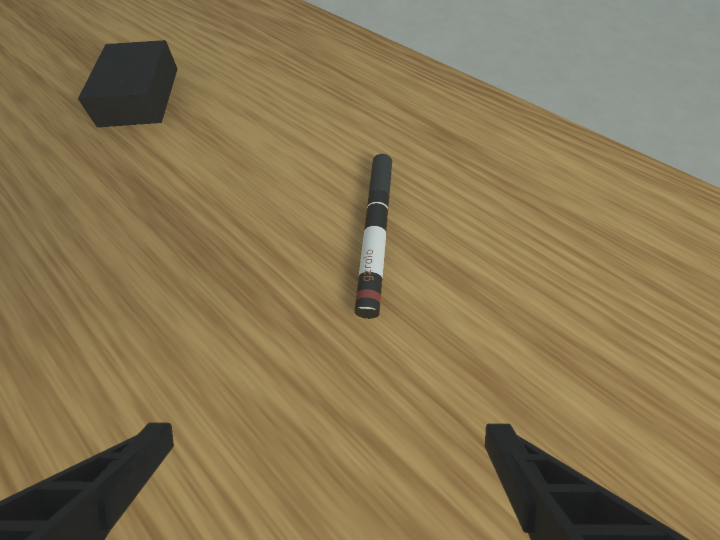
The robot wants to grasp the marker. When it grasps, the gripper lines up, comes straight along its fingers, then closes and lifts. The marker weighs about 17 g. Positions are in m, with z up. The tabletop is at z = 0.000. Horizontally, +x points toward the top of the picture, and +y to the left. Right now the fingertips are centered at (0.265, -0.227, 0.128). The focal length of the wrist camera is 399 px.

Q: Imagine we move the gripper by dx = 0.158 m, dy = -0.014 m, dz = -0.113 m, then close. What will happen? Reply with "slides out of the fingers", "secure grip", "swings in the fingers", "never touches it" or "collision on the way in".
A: slides out of the fingers
